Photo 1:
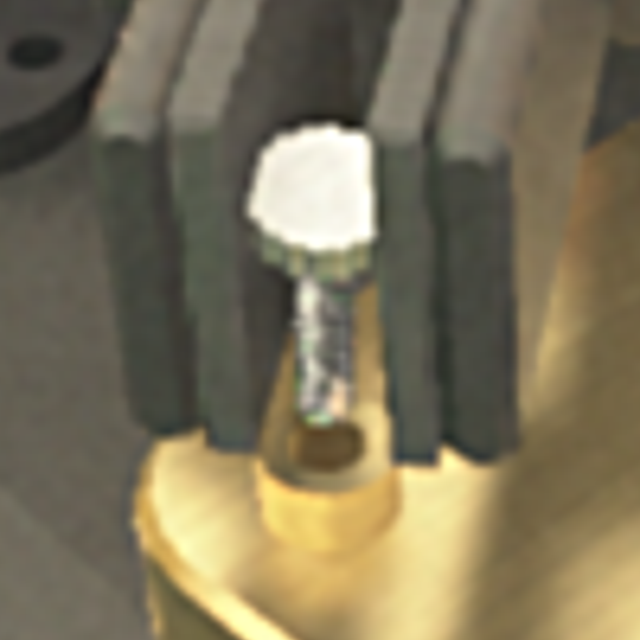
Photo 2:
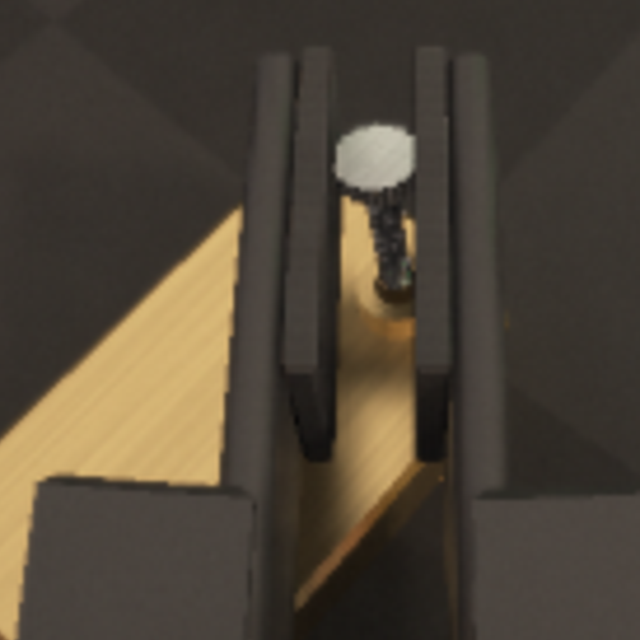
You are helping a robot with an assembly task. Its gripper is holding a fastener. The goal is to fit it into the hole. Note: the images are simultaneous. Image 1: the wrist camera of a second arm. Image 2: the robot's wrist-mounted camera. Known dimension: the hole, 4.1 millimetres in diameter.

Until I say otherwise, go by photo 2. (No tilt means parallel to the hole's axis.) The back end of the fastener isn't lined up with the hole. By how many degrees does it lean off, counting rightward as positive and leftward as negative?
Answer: -5.0°
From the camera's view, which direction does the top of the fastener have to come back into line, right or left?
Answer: Right
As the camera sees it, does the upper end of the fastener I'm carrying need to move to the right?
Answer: Yes
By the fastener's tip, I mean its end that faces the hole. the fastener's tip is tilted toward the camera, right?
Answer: yes
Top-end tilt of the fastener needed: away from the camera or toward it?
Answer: The top end needs tilting 10.3° toward the camera.
